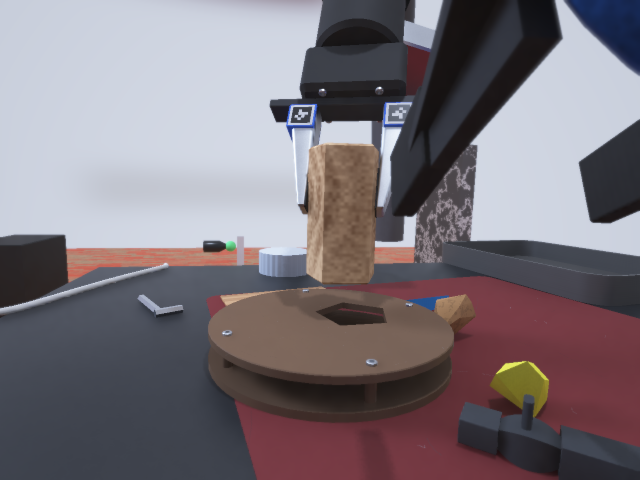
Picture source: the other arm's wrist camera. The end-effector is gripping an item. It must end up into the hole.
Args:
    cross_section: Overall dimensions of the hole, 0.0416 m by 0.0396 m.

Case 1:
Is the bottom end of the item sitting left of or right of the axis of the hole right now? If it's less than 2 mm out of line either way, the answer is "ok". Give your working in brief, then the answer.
Lower end at x=341, y=277, hole at x=353, y=313
Gap along the axis ≈ 19.8 mm
Pushed straight in, it lands at x=340, y=311
Its miss has a component of 13.1 px left
Scale that way ≈ 1.75 px/mm
Offset = 13.1 / 1.75 = 7.5 mm
Final answer: left
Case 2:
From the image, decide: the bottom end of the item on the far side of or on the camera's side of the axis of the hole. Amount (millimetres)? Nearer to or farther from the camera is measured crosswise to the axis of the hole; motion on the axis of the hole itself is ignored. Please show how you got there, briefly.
Lower end at x=341, y=277, hole at x=353, y=313
Gap along the axis ≈ 19.8 mm
Pushed straight in, it lands at x=340, y=311
Its miss has a component of 1.4 px away from the camera
Scale that way ≈ 0.55 px/mm
Offset = 1.4 / 0.55 = 2.5 mm
Final answer: far side, 2.5 mm
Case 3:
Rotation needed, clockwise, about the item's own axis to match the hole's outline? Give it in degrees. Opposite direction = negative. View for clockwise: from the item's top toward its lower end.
-9
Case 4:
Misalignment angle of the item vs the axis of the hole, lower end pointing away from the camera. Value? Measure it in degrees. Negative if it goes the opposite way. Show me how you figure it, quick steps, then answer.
If it were straight, the item would be seen about 77° from end-on
It's seen about 77° from end-on
Its top leans 77 - 77 = 0°
Final answer: 0
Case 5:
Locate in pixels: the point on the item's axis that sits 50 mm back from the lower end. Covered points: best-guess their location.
x=344, y=189
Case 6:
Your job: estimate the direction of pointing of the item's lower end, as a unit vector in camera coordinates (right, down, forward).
[-0.02, 0.99, 0.12]
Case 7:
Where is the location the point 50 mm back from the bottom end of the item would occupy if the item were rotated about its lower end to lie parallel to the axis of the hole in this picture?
x=344, y=189
